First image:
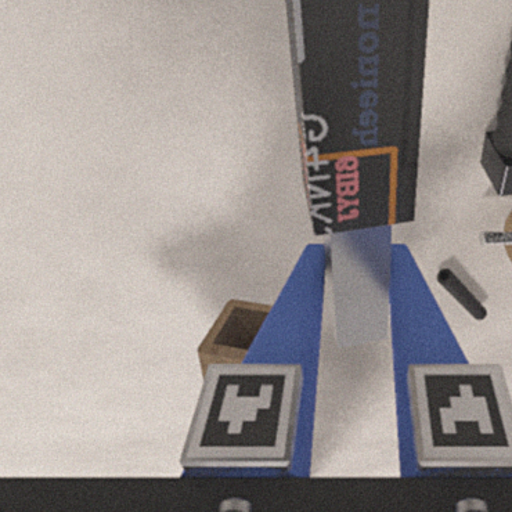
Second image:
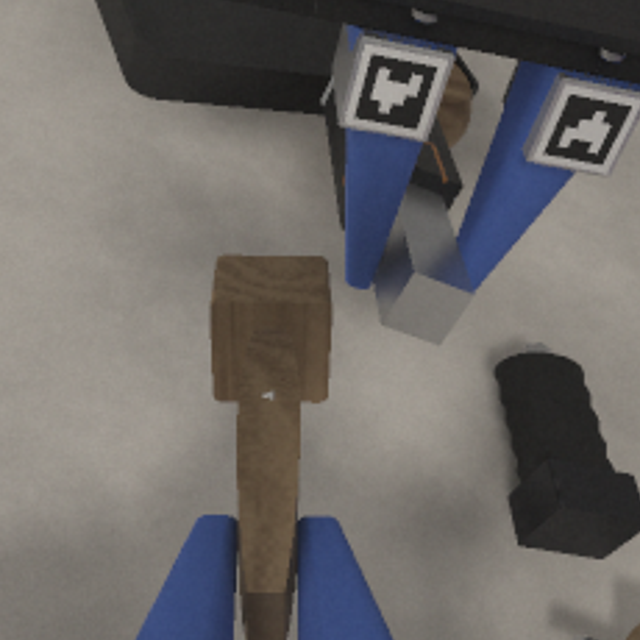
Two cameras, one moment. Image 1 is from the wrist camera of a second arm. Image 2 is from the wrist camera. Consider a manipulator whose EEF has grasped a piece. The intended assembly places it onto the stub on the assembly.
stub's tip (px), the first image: (357, 322)
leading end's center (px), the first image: (247, 328)
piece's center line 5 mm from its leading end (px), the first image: (248, 340)
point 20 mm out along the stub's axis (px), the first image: (358, 365)
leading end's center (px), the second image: (271, 304)
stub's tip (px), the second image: (427, 310)
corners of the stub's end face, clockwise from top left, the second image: (414, 272), (475, 295), (439, 346), (381, 325)
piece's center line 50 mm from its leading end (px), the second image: (268, 466)
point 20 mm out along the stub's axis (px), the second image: (443, 371)
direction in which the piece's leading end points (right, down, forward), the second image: [0.00, -0.58, 0.82]
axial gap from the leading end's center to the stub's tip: 4.0 mm
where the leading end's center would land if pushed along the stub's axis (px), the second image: (271, 292)
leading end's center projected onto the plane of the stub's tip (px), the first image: (245, 319)
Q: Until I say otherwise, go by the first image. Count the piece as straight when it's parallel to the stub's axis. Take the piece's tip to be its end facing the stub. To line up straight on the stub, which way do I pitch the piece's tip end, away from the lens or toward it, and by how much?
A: Toward the lens, 4°
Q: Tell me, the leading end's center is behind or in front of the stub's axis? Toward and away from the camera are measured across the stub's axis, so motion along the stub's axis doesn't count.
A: behind
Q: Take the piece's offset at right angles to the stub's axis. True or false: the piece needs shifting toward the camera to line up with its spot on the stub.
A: True
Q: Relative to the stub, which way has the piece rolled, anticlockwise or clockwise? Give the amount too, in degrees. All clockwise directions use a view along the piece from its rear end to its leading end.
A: anticlockwise, 23 degrees
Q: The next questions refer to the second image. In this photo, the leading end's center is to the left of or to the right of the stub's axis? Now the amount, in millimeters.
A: left, 31.1 mm
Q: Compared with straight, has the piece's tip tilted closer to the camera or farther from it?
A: Farther from the camera.
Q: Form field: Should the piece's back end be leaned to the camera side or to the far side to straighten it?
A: The back end should be leaned 5° to the far side.
